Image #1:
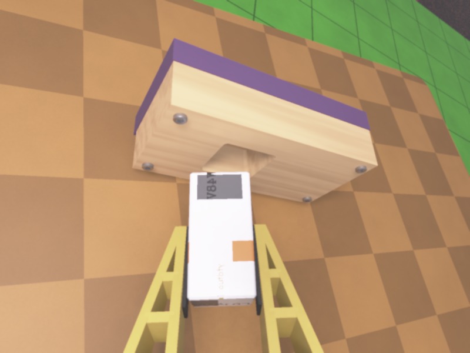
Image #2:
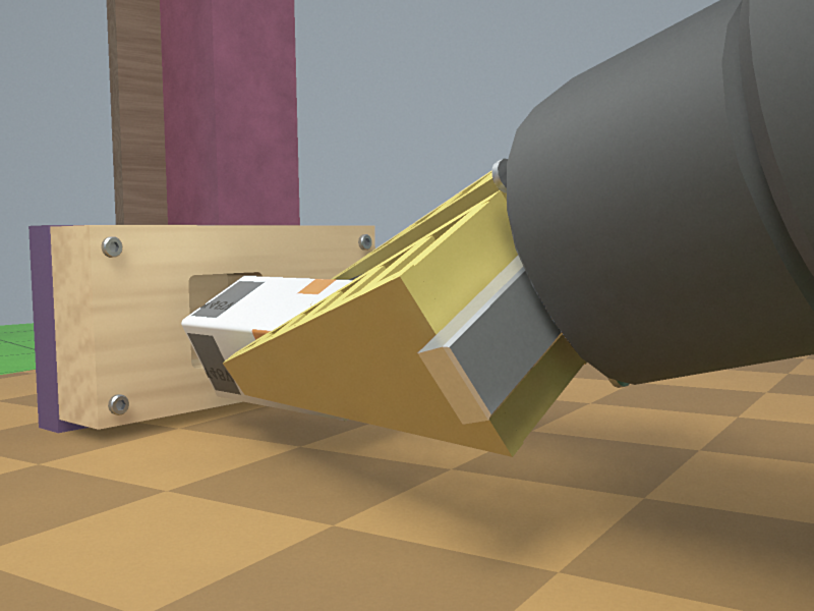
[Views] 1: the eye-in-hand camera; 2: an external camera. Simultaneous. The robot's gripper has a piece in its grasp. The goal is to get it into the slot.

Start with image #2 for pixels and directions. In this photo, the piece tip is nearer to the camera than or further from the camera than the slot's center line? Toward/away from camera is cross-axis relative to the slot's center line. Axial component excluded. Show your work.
Image #2: leading end at (230, 335), slot at (228, 318)
Image #1: leading end at (220, 183), slot at (237, 163)
Let g be the gap along the axis, d the offset away from image #2's camera, and s the offset downward in image #2
s ≈ 4.6 mm
In image #2 it looks 1.0 mm out along the axis: 0.61 g + 0.79 d - 0.01 s = 1.0
In image #1 it looks 8.7 mm out along the axis: 0.88 g + 0.31 d + 0.37 s = 8.7
Solving: g = 10.3 mm, d = -6.6 mm
Final answer: Nearer
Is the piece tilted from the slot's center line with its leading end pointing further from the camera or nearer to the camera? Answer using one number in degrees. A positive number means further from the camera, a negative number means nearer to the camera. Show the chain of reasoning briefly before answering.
Leading end at (230, 335)
10 mm back along its center line: (254, 338)
If it were straight, that would be at (254, 338)
The difference has a component of 0.1 px further from the camera
At about 2.99 px/mm, that's 0.1 / 2.99 = 0.0 mm
Its back end leans asin(0.0 / 10) = 0° that way
Final answer: 0
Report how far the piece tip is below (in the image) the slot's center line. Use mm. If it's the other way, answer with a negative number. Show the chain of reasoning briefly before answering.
Leading end at (230, 335), slot at (228, 318)
Gap along the axis ≈ 10.4 mm
Pushed straight in, it lands at (207, 333)
Its miss has a component of 16.5 px toward the bottom of the picture
Scale that way ≈ 3.55 px/mm
Offset = 16.5 / 3.55 = 4.6 mm
Final answer: 4.6
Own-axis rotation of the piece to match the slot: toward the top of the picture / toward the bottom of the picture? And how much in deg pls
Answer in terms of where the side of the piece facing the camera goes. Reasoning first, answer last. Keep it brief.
Across its leading end, its midline runs from (213, 300) to (246, 370)
Matched to the slot, that would run from (229, 294) to (231, 377)
So it's rolled about 27° toward the bottom of the picture
Final answer: Up, 27°
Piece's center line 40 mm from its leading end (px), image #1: (221, 277)
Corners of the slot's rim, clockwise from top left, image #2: (188, 275), (262, 271), (265, 358), (191, 369)
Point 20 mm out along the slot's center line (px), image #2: (274, 322)
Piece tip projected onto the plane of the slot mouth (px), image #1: (219, 163)
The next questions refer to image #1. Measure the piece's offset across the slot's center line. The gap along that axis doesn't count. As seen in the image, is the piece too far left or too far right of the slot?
Too far left
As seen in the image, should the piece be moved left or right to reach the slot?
Right
